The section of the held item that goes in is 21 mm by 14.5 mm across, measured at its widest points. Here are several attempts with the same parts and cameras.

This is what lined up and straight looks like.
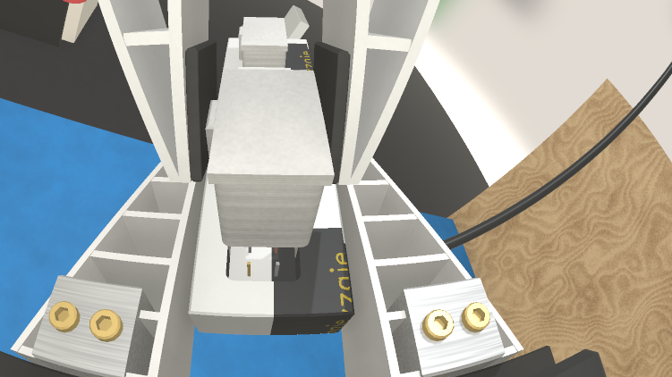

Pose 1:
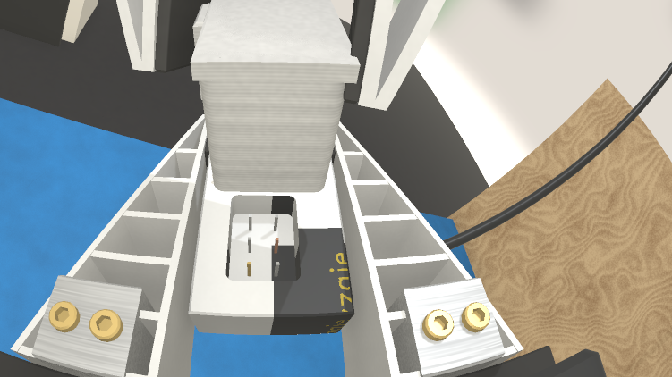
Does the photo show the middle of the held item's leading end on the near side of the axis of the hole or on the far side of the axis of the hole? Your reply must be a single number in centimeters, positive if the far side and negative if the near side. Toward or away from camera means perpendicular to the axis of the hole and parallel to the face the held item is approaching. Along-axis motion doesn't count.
0.0

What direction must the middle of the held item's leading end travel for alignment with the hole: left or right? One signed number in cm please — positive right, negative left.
0.0

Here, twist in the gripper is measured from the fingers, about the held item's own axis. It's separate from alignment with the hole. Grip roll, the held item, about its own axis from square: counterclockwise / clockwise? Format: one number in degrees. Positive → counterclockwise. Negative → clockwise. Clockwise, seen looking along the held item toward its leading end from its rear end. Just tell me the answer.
15

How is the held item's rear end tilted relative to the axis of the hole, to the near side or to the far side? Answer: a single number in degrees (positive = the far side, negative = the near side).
0
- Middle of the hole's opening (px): [263, 235]

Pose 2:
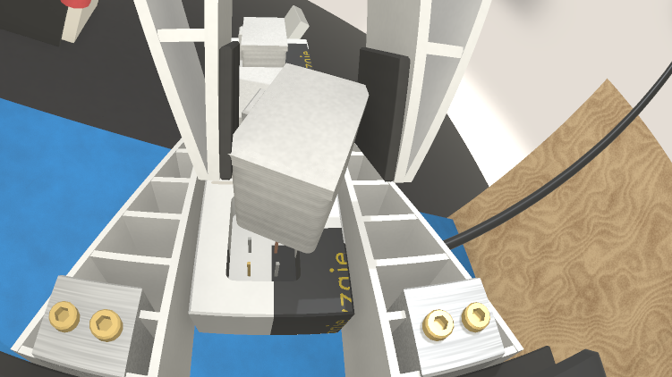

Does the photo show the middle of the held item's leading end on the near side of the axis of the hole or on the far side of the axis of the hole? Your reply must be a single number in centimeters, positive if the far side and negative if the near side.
0.1

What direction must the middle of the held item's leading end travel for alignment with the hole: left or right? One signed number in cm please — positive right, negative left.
-0.5

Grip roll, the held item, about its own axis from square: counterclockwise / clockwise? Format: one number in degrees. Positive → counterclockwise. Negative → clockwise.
-25

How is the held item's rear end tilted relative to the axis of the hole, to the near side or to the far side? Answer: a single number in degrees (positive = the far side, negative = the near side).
-2
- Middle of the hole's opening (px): [263, 235]

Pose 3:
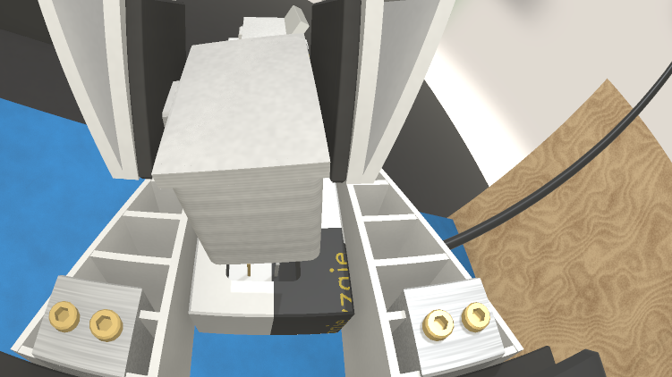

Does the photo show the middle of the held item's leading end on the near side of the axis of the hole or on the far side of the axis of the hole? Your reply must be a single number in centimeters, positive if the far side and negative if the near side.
-0.8

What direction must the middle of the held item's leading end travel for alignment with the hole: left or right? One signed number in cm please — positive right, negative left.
0.0

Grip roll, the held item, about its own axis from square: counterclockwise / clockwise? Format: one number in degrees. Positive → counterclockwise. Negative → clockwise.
0
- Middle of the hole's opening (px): [263, 235]

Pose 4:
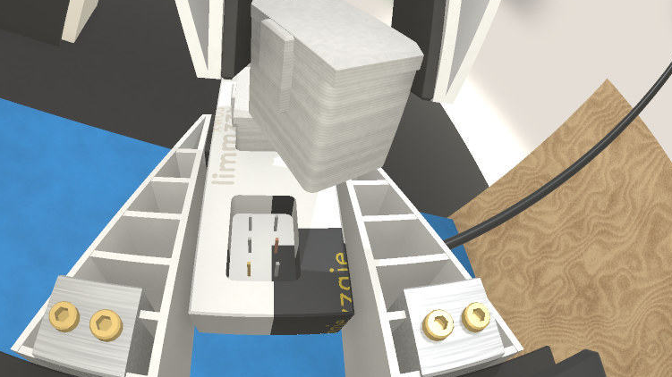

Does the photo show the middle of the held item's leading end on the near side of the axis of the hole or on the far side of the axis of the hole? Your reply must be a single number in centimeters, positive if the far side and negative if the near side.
0.4

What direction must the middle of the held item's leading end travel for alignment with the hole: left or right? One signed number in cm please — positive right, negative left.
-0.7

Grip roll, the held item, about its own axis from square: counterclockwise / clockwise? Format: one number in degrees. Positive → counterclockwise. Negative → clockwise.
32

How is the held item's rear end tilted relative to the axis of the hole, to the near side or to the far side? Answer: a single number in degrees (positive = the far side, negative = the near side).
3
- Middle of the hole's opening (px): [263, 235]

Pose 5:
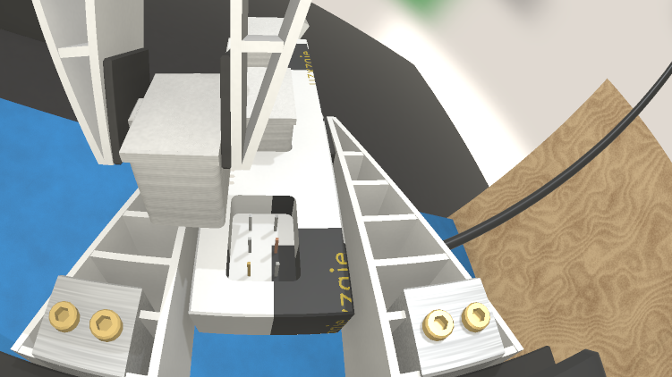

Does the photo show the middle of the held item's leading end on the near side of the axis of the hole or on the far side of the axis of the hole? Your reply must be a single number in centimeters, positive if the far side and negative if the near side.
0.8

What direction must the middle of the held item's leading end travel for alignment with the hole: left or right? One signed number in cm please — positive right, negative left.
1.4

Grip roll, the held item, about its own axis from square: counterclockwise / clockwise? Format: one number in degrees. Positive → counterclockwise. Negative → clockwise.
0

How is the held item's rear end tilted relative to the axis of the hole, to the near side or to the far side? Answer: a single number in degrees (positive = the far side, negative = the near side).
3
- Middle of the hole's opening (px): [263, 235]

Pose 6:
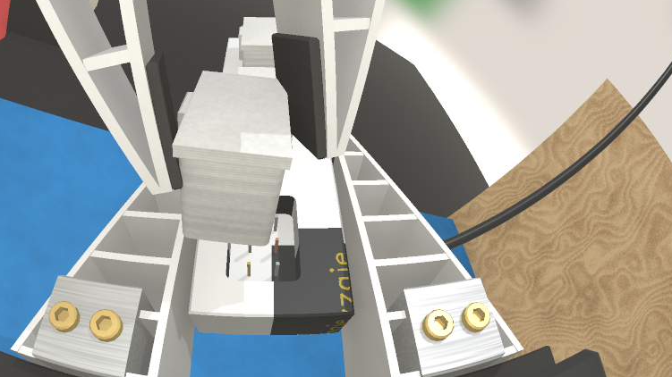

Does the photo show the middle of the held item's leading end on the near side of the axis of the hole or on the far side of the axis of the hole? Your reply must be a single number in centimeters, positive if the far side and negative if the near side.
0.0

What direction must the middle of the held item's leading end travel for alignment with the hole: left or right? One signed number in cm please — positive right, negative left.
0.6

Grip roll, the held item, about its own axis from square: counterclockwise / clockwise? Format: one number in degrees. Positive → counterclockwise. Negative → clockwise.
-17

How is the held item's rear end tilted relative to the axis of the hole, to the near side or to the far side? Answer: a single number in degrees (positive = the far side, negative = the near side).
9
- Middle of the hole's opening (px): [263, 235]

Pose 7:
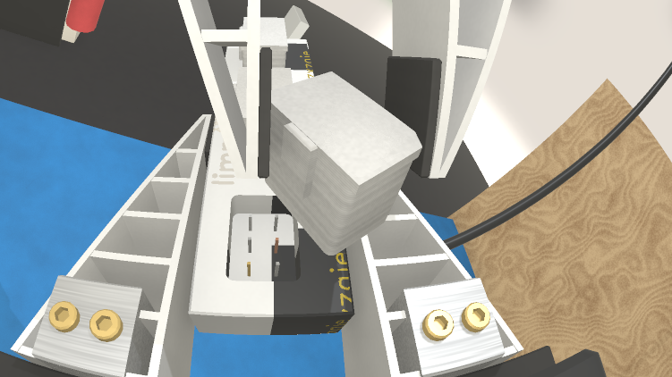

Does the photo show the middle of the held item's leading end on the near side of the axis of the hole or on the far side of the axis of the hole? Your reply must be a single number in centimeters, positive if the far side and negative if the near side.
0.3

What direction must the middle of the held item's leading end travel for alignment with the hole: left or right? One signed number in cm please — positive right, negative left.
-1.1

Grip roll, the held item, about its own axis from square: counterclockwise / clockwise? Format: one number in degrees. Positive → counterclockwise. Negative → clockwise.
32

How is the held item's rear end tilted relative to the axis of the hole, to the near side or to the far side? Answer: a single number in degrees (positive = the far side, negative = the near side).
3
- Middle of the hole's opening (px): [263, 235]
